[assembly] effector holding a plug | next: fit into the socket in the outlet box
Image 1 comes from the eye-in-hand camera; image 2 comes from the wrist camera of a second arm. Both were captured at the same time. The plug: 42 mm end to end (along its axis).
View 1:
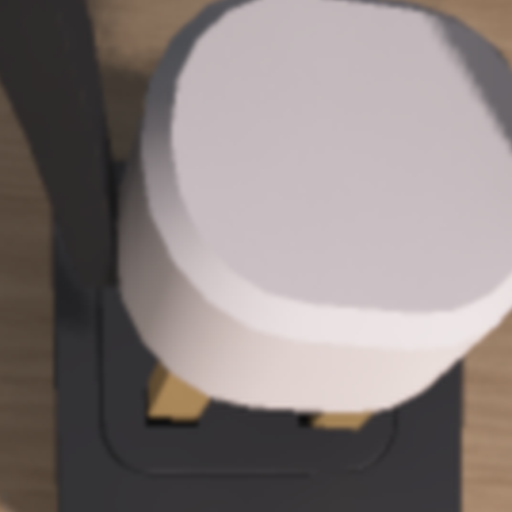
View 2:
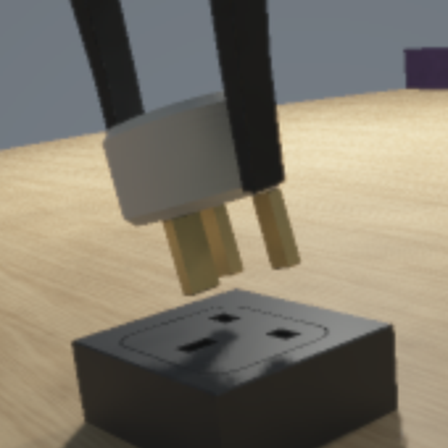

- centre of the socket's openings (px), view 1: (248, 337)
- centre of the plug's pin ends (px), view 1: (253, 332)
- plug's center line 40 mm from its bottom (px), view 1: (356, 170)
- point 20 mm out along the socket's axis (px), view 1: (252, 281)
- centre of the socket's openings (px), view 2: (222, 336)
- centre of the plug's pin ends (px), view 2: (227, 282)
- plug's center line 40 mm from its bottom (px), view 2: (181, 118)
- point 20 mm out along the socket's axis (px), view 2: (213, 254)
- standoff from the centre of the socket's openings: 12 mm
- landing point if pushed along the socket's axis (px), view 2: (232, 332)
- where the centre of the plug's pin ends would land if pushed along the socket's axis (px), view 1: (250, 363)
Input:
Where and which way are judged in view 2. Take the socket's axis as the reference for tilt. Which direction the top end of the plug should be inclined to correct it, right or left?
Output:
It should be inclined to the right.
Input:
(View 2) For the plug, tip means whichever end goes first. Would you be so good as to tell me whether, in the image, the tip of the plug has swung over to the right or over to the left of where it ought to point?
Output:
It has swung 10° over to the right.
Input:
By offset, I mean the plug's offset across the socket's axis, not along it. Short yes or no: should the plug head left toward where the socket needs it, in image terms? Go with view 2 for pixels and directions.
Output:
Yes
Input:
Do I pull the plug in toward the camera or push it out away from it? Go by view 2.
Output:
Pull it in toward the camera, 2 mm.
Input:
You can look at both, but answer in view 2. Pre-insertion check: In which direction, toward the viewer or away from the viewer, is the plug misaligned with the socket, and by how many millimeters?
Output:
Away from the viewer, 2 mm
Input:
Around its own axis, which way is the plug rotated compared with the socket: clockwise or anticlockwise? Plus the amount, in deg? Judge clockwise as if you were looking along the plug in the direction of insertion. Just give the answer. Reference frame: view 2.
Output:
0 degrees
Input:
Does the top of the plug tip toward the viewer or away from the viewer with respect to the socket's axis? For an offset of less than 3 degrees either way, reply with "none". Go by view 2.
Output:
away
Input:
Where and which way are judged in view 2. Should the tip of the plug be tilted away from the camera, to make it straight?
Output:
Yes
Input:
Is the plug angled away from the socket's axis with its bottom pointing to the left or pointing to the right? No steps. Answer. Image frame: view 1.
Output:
left
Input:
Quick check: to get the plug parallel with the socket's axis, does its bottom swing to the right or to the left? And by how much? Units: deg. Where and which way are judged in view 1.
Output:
right, 12 degrees
